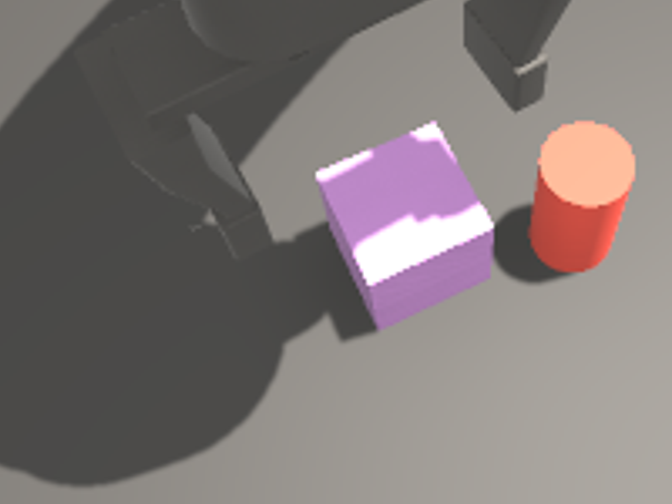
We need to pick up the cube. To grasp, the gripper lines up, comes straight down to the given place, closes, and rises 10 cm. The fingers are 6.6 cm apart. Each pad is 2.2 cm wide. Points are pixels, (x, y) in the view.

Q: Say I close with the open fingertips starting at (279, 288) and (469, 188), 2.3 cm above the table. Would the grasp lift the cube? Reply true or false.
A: true
